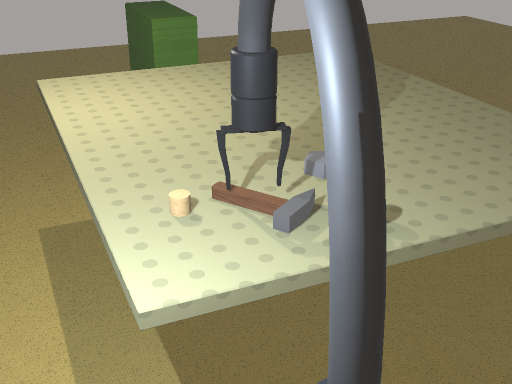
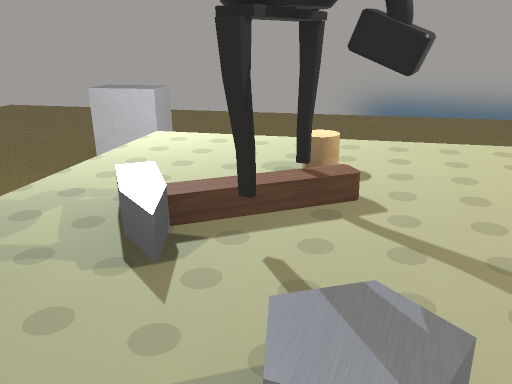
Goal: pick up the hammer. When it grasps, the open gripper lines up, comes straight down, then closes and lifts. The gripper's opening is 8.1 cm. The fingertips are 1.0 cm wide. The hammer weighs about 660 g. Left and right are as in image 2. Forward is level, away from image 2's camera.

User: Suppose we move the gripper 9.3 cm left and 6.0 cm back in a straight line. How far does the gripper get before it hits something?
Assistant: About 5.5 cm
